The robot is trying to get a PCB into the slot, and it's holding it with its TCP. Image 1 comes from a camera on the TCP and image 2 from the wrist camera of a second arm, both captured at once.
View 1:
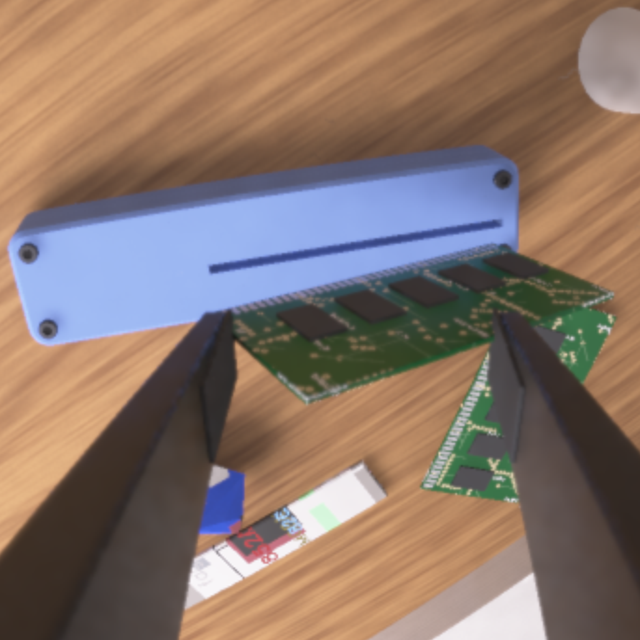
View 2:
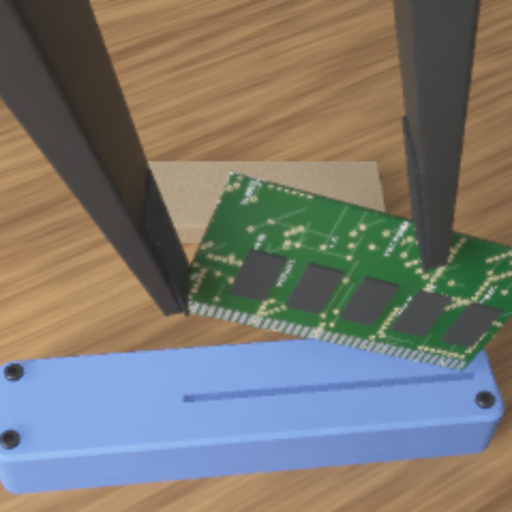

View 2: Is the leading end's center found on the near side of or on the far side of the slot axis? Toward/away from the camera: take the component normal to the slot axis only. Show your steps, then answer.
View 2: leading end at (325, 339), slot at (332, 386)
View 1: leading end at (367, 276), slot at (361, 245)
Let g be the gap along the axis, d the offset away from view 2's camera, and s the offset to the right in view 2
s ≈ -3.6 mm
In view 2 it looks 11.2 mm out along the axis: 0.6 g + 0.8 d + 0.01 s = 11.2
In view 1 it looks 6.8 mm out along the axis: 0.41 g - 0.64 d + 0.65 s = 6.8
Solving: g = 20.4 mm, d = -1.2 mm
So: near side

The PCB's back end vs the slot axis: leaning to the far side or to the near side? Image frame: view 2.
far side

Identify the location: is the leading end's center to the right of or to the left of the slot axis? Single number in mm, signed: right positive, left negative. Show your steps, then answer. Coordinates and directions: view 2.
Leading end at (325, 339), slot at (332, 386)
Gap along the axis ≈ 20.2 mm
Pushed straight in, it lands at (318, 388)
Its miss has a component of 13.5 px left
Scale that way ≈ 3.76 px/mm
Offset = 13.5 / 3.76 = 3.6 mm
So: -3.6

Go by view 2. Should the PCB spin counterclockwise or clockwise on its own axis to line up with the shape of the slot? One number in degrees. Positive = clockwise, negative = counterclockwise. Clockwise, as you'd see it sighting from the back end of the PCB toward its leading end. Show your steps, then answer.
Across its leading end, its midline runs from (179, 308) to (456, 368)
Matched to the slot, that would run from (180, 317) to (454, 359)
So it's rolled about 4° clockwise
So: -4
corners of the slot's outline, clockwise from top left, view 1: (212, 264), (499, 218), (499, 227), (213, 273)
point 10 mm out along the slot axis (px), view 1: (371, 258)
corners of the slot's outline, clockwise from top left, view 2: (186, 394), (472, 371), (474, 379), (187, 402)
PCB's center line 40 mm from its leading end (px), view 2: (400, 224)
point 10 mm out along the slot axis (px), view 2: (335, 363)
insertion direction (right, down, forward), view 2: [-0.02, 0.61, 0.79]
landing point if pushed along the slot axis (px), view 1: (347, 247)

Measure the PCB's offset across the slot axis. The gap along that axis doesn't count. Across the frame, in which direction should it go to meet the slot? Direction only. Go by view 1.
right

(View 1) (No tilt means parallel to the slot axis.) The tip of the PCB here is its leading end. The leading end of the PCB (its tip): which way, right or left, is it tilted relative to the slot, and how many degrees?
Left, 19°
